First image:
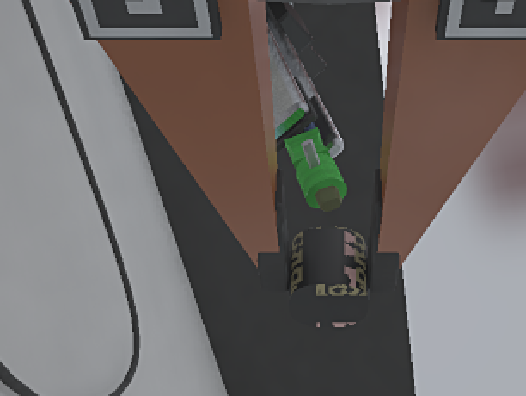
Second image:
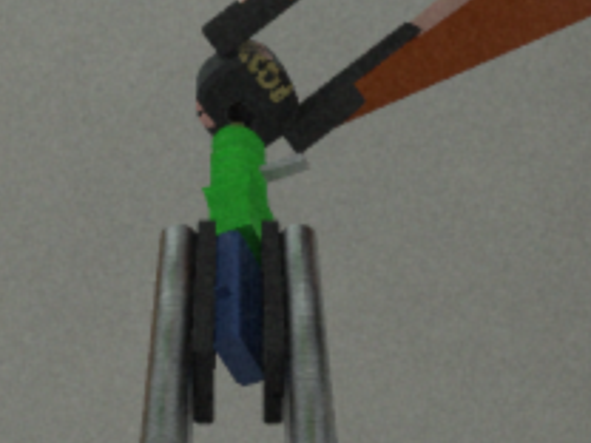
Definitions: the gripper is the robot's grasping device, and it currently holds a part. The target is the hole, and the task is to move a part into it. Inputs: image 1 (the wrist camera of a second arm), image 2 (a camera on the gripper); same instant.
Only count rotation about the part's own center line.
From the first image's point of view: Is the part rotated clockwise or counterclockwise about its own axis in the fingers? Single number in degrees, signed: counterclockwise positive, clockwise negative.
-23
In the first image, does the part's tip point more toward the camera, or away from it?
toward
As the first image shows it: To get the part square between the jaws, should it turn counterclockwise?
yes
